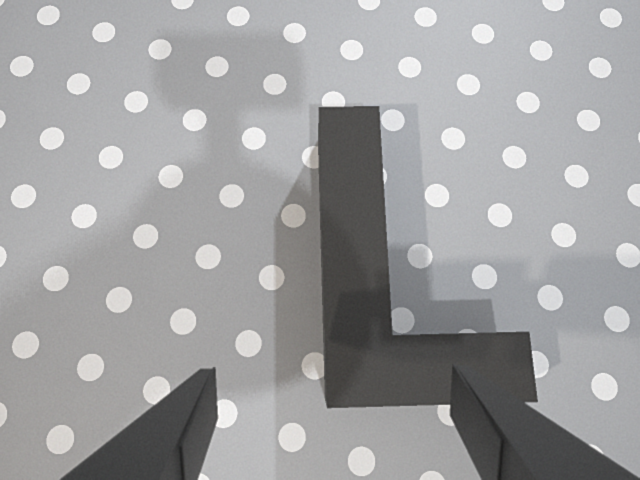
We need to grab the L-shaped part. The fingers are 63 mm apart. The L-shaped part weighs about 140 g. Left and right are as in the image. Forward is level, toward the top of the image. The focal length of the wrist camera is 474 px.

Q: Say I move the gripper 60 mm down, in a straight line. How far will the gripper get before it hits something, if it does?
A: About 51 mm

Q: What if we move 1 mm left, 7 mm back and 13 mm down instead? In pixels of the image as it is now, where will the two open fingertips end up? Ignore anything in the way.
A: (220, 413) and (435, 410)

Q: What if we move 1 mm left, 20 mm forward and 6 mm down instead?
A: (222, 319) and (438, 316)

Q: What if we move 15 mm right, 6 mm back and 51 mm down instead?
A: (283, 397) and (452, 395)
